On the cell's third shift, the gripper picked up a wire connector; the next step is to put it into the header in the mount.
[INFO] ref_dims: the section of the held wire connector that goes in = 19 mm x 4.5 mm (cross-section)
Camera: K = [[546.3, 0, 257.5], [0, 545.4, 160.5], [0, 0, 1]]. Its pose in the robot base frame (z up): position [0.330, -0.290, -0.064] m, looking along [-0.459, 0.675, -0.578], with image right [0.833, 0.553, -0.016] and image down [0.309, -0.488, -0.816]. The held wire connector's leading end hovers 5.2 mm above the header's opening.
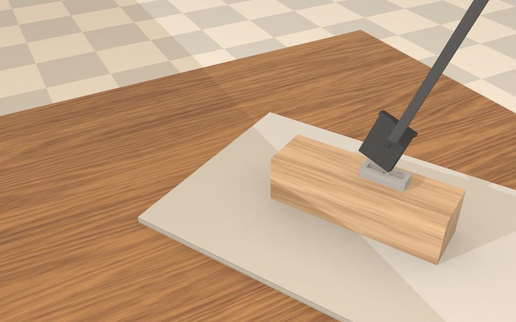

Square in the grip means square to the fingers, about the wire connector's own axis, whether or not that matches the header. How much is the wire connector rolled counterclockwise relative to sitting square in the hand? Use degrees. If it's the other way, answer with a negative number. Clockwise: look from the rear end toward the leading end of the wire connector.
-13
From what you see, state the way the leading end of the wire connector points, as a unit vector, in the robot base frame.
[-0.30, -0.28, -0.91]
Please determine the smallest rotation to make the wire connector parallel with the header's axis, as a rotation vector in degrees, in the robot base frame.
[17, -18, 0]
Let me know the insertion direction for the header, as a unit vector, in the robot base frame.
[0.00, 0.00, -1.00]
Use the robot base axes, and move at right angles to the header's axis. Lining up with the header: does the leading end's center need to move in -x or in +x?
+x
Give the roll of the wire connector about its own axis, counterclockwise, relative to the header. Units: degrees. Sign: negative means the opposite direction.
-6
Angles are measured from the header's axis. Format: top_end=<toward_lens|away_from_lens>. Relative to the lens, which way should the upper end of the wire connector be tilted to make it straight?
top_end=toward_lens
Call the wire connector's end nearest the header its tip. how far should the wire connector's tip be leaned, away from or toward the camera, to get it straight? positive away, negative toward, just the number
+11°
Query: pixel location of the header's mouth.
(385, 170)
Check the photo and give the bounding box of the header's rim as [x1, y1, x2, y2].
[366, 162, 406, 179]
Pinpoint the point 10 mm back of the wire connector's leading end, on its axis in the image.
(384, 144)
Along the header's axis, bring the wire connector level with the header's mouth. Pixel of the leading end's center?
(373, 169)
